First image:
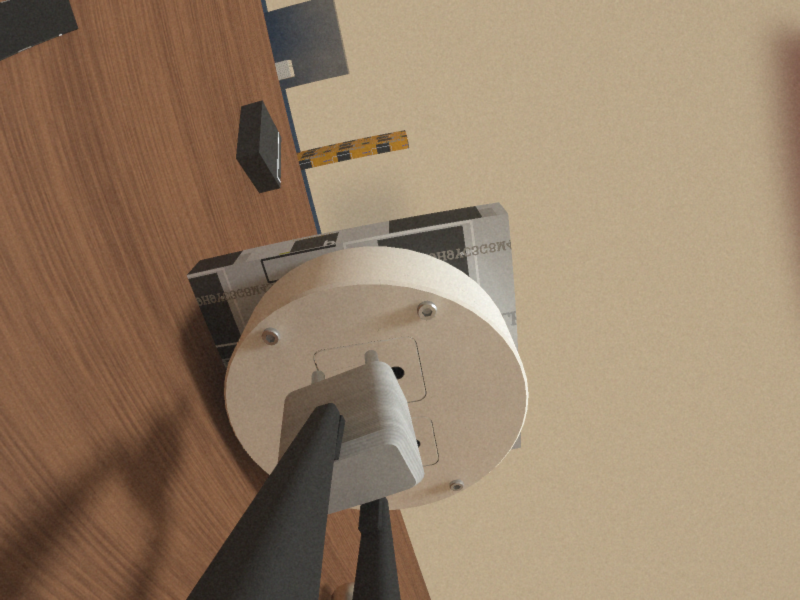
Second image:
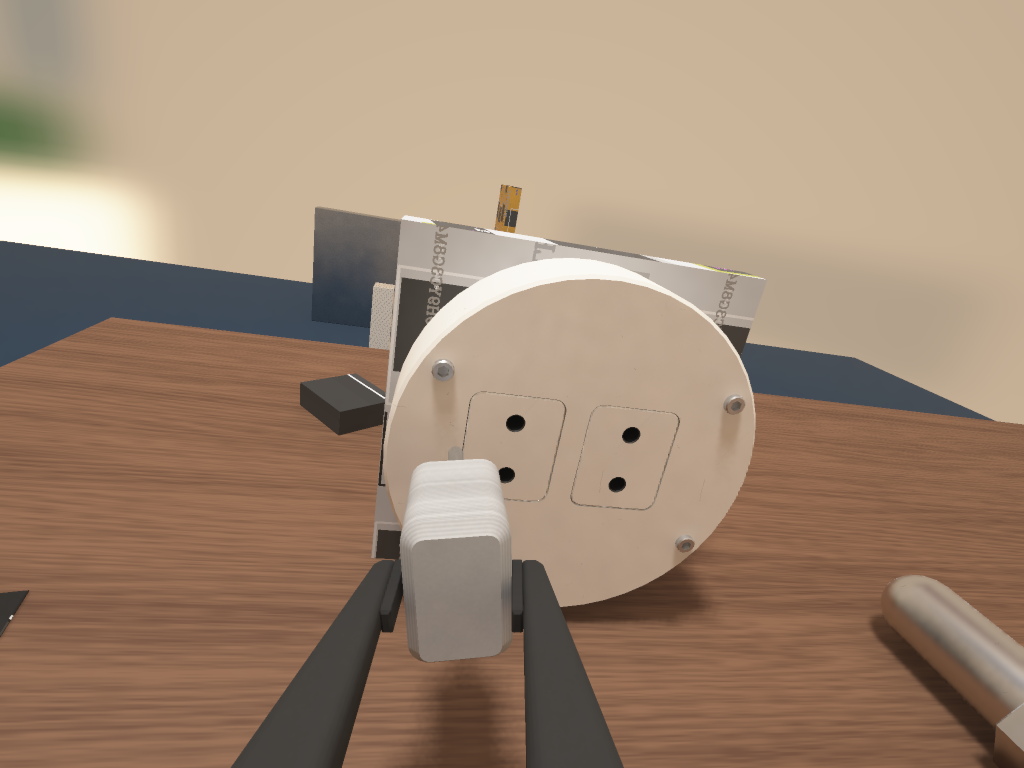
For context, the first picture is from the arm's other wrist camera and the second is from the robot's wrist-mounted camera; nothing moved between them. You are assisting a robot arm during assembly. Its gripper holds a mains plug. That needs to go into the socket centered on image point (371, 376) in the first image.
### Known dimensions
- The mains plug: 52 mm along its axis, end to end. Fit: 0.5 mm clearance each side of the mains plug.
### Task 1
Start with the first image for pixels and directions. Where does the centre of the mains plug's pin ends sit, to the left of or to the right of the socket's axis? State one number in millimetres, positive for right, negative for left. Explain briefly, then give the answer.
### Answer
Tip at (344, 365), socket at (371, 376)
Gap along the axis ≈ 13.9 mm
Pushed straight in, it lands at (347, 342)
Its miss has a component of 26.7 px left
Scale that way ≈ 2.75 px/mm
Offset = 26.7 / 2.75 = 9.7 mm
Answer: -9.7

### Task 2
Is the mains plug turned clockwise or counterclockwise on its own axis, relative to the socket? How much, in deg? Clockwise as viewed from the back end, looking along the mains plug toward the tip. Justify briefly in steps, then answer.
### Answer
Across its tip, its midline runs from (312, 376) to (376, 352)
Matched to the socket, that would run from (310, 372) to (378, 357)
So it's rolled about 10° counterclockwise
Answer: 10° counterclockwise

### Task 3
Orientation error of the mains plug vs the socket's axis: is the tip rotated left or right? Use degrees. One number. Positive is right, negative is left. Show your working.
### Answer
Tip at (344, 365)
50 mm back along its center line: (351, 477)
If it were straight, that would be at (329, 483)
The difference has a component of 21.6 px right
At about 4.13 px/mm, that's 21.6 / 4.13 = 5.2 mm
Its back end leans asin(5.2 / 50) = 6° that way, so its tip points left
Answer: -6

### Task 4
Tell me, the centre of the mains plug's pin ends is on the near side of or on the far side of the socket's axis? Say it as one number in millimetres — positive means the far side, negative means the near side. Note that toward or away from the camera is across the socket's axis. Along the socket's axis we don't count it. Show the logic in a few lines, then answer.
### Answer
The first image: tip at (344, 365), socket at (371, 376)
The second image: tip at (456, 482), socket at (510, 449)
Let g be the gap along the axis, d the offset away from the first image's camera, and s the offset to the right in the first image
s ≈ -9.7 mm
In the first image it looks -3.5 mm out along the axis: 0.61 g + 0.79 d + 0.04 s = -3.5
In the second image it looks -17.5 mm across the axis (right is positive): 0.79 d + 0.62 s = -17.5
Solving: g = 13.7 mm, d = -14.5 mm
Answer: -14.5

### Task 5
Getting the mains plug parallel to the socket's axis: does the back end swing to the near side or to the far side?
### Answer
Far side

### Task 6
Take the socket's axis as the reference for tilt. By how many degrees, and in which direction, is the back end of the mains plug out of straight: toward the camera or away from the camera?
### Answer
3°, toward the camera
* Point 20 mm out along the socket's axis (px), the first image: (369, 412)
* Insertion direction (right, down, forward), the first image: [-0.02, -0.47, 0.88]
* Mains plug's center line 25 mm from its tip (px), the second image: (457, 527)
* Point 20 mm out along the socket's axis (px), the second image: (518, 484)
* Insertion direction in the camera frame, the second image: [-0.12, -0.38, 0.92]
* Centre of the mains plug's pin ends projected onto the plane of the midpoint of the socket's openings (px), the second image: (456, 458)
